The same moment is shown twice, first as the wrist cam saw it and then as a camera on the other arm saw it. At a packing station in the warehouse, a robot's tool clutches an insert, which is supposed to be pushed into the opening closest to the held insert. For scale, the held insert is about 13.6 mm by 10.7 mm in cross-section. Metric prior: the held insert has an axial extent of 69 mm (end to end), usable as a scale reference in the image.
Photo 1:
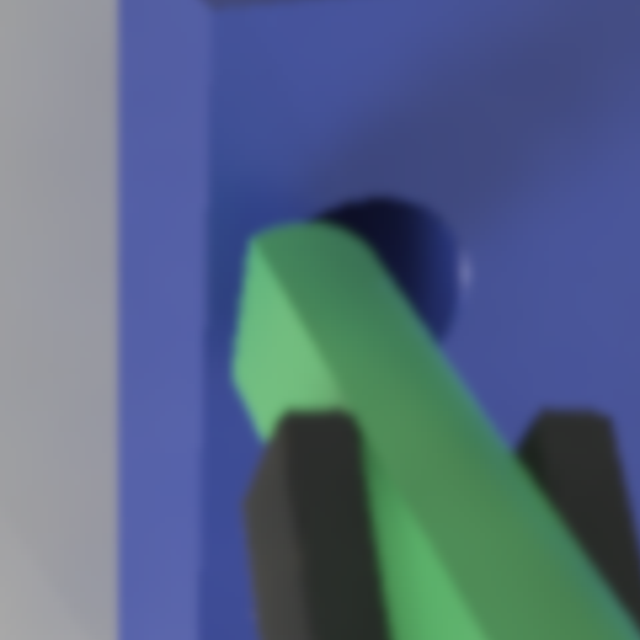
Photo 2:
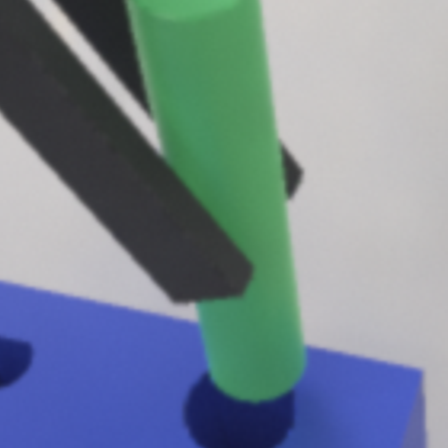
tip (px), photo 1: (292, 307)
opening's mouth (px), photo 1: (363, 295)
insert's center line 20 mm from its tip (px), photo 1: (359, 421)
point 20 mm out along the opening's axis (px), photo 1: (454, 404)
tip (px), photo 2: (257, 360)
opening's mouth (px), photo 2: (240, 409)
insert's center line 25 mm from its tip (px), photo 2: (237, 246)
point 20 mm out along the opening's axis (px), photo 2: (219, 332)
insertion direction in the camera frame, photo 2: [0.00, 0.41, 0.91]
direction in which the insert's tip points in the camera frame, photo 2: [-0.01, 0.47, 0.89]
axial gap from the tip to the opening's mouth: 3.1 mm
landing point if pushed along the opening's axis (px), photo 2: (260, 372)
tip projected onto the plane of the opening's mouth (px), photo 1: (281, 291)

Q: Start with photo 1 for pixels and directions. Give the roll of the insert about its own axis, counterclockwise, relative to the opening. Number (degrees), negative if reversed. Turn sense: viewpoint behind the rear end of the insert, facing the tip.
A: -5

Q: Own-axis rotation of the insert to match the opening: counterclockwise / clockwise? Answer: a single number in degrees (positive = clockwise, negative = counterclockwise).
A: -5

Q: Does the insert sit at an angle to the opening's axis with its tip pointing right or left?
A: right

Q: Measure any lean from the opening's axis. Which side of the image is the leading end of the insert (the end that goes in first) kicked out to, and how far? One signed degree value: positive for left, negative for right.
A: -4°

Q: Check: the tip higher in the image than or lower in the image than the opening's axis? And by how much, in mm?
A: 0.4 mm higher

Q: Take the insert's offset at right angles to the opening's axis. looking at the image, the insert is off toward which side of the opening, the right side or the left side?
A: the left side

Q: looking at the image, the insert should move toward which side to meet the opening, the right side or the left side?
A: the right side
